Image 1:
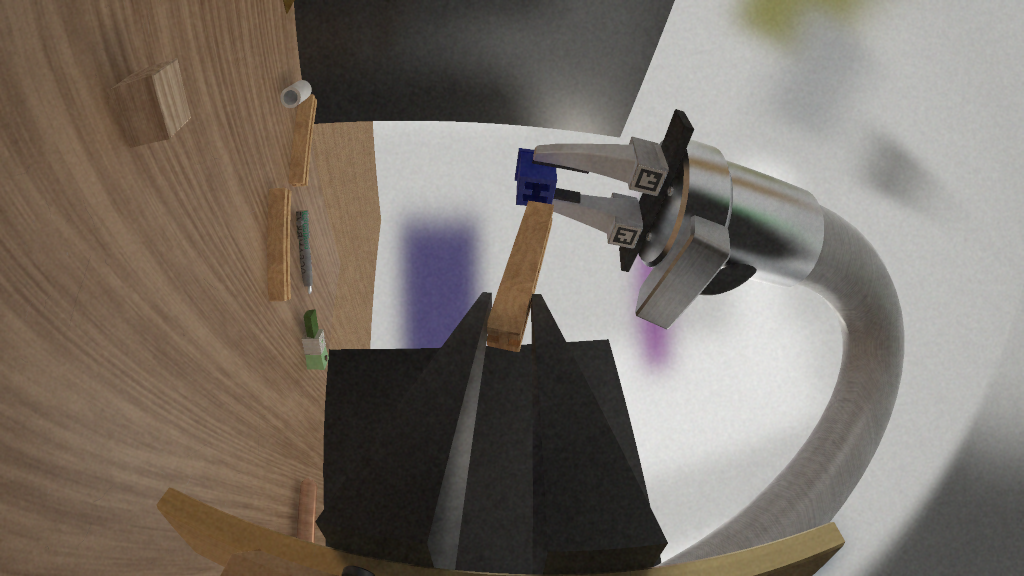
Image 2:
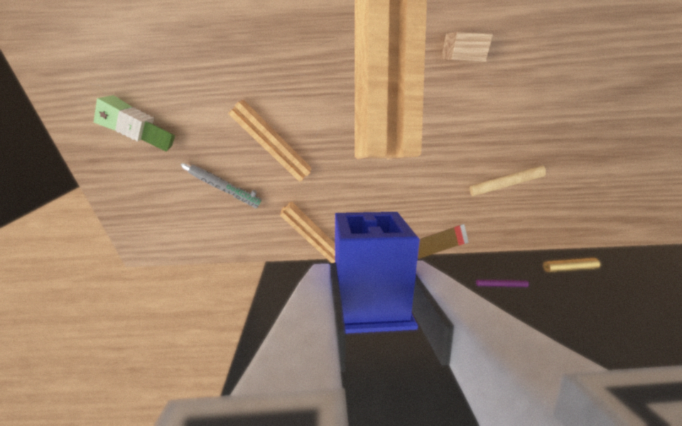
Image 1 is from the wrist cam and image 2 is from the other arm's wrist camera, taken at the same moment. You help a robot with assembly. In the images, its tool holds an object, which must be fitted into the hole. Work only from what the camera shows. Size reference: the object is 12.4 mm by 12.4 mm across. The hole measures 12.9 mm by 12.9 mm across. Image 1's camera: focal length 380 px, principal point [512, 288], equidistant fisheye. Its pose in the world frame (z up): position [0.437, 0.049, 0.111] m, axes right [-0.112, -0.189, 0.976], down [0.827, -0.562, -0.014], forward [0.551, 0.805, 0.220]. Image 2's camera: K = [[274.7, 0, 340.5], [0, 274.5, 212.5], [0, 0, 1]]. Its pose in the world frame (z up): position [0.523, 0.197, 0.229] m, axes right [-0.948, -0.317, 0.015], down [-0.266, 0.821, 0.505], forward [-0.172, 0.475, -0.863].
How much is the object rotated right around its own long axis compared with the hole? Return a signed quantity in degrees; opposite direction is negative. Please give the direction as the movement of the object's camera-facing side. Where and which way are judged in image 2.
6
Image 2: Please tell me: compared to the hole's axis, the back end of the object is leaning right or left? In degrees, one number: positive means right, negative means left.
-2
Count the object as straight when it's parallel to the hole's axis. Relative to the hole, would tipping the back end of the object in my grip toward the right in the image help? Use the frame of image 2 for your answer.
Yes
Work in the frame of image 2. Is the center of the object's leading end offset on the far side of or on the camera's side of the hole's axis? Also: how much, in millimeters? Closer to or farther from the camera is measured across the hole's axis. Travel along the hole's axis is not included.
Camera's side, 1.4 mm
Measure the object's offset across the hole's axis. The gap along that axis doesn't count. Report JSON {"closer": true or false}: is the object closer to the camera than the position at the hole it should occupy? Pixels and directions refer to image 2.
{"closer": true}
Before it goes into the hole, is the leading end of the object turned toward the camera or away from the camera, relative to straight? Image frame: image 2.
toward
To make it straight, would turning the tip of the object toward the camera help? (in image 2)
No
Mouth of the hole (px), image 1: [536, 193]
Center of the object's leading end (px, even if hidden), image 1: [540, 212]
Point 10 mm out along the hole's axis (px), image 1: [536, 205]
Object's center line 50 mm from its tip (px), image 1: [518, 288]
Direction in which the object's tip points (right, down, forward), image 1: [0.23, -0.74, 0.63]
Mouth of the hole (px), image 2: [372, 223]
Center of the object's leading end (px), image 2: [385, 157]
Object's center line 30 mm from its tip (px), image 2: [387, 23]
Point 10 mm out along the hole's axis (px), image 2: [374, 187]
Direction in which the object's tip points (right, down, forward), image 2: [0.01, 0.99, 0.15]
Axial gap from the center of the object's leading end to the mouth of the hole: 17.7 mm
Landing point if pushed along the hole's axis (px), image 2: [381, 225]
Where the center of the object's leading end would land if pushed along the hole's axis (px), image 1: [540, 190]
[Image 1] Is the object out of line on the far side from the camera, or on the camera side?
On the camera side, 1.7 mm.
